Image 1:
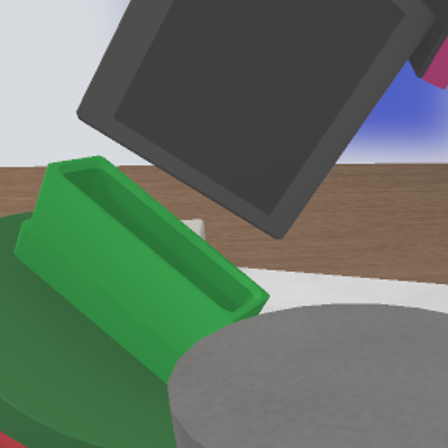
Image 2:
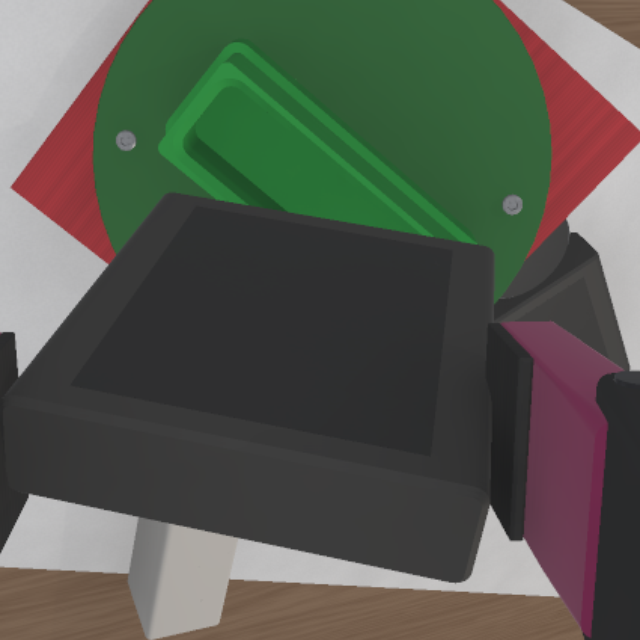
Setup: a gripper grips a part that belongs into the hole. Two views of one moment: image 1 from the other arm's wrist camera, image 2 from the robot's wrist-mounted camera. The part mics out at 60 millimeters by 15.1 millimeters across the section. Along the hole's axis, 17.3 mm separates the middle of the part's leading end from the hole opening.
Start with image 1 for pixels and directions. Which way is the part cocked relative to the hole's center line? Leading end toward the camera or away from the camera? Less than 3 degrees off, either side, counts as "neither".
toward
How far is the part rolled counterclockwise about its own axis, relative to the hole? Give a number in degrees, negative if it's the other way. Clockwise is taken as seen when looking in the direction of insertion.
33
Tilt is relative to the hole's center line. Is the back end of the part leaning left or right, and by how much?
Right, 6°
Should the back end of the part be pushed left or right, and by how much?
Left, 6°
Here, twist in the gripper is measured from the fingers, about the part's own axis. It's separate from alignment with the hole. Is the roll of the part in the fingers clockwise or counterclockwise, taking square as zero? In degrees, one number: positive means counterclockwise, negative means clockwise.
-6
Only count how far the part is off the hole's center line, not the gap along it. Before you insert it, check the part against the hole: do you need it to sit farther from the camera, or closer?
Closer
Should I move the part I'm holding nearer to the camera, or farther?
I should move it nearer.
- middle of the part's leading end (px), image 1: (186,177)
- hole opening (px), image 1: (163,232)
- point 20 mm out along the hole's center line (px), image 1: (190,173)
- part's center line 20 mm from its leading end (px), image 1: (225,112)
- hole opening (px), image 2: (324,217)
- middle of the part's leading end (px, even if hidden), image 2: (322,254)
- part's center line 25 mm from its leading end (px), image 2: (297,321)
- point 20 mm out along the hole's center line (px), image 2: (322,244)
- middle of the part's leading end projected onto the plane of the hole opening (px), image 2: (323,230)
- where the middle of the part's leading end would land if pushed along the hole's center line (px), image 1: (163,227)
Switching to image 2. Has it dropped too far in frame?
Yes
